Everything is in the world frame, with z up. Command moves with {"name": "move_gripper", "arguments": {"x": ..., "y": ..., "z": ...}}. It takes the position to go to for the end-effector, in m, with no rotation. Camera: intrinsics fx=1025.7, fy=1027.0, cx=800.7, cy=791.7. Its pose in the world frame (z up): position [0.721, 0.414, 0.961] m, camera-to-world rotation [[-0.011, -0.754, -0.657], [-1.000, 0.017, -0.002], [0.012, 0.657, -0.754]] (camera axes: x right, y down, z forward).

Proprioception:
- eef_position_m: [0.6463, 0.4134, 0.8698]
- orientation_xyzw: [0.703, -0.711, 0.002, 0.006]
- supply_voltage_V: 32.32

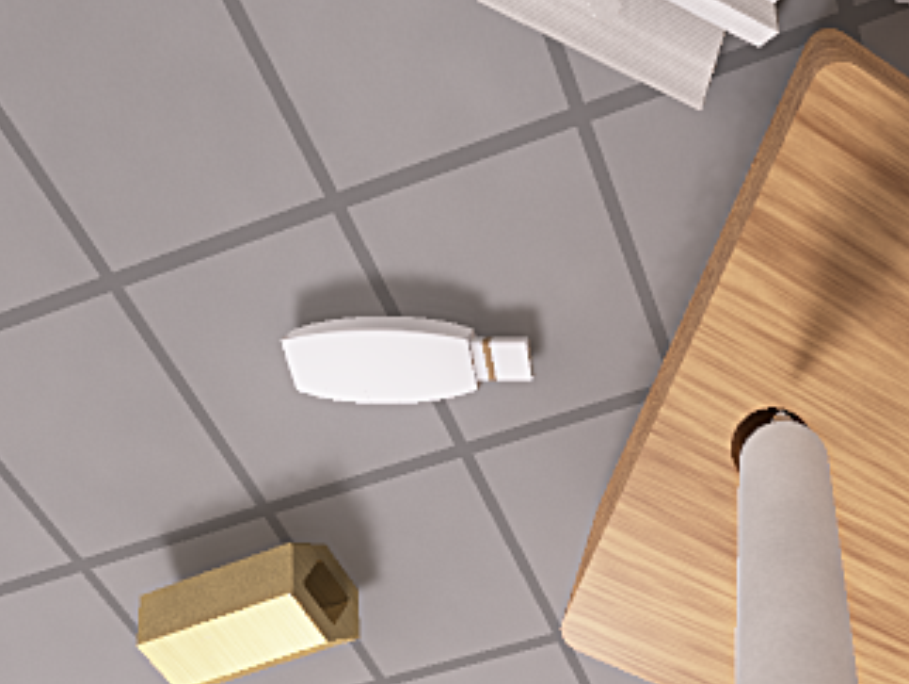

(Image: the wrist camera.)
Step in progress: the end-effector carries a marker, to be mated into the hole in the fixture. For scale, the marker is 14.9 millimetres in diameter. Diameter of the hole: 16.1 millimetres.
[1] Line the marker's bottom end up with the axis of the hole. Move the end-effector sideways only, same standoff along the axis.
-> {"name": "move_gripper", "arguments": {"x": 0.6378, "y": 0.4152, "z": 0.8698}}
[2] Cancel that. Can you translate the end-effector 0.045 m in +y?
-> {"name": "move_gripper", "arguments": {"x": 0.6463, "y": 0.4584, "z": 0.8698}}
